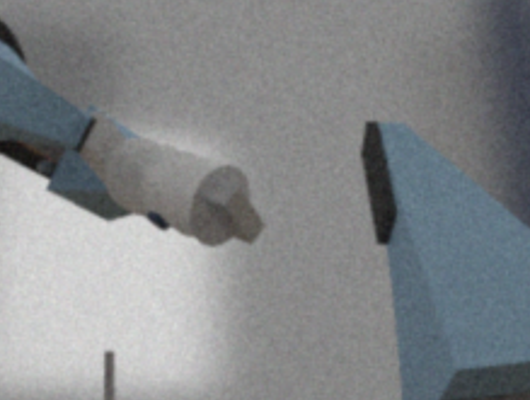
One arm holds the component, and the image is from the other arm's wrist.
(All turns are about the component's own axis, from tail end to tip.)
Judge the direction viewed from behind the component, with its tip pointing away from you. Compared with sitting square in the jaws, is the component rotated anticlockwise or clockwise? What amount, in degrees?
16° anticlockwise
